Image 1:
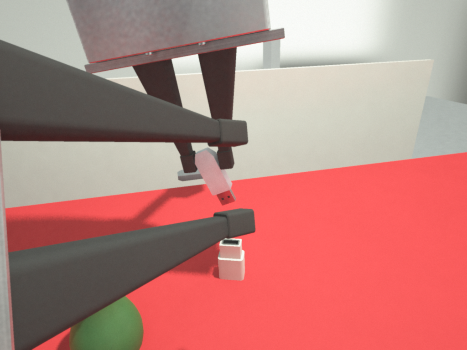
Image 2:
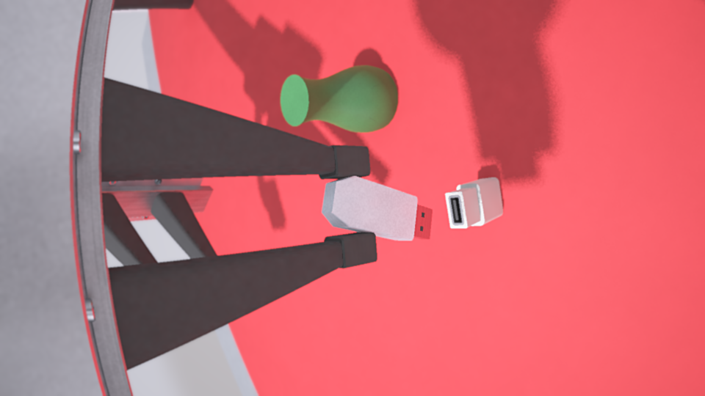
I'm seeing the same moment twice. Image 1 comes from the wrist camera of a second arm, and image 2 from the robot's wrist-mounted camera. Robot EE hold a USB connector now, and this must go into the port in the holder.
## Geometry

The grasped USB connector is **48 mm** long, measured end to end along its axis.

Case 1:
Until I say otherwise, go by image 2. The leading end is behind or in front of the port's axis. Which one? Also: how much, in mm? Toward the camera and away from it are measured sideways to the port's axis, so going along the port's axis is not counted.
In front, 8.2 mm
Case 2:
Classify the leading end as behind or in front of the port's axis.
In front
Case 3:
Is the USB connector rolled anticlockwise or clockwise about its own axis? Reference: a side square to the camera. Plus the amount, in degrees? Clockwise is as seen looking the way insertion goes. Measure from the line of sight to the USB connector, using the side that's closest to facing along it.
Anticlockwise, 13°
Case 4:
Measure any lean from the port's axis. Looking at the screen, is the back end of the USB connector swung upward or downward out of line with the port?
upward
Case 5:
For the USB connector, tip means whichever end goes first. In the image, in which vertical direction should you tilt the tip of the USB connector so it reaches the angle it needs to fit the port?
Up
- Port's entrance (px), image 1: (230, 242)
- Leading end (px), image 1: (229, 202)
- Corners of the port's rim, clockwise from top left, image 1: (223, 239), (238, 240), (237, 244), (222, 243)
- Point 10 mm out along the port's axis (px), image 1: (230, 232)
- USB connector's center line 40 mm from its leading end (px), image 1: (206, 159)
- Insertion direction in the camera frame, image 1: [0.04, 0.91, 0.42]
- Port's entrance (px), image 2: (456, 210)
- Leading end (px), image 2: (427, 224)
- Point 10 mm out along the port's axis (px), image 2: (444, 214)
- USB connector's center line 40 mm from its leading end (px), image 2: (347, 202)
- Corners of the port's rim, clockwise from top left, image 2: (450, 197), (458, 197), (462, 223), (454, 223)
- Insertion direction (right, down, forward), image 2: [0.75, -0.18, 0.64]
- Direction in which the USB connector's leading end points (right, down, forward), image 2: [0.77, 0.22, 0.60]
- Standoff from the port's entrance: 33.0 mm
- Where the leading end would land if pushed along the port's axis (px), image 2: (470, 207)
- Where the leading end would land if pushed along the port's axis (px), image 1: (231, 235)
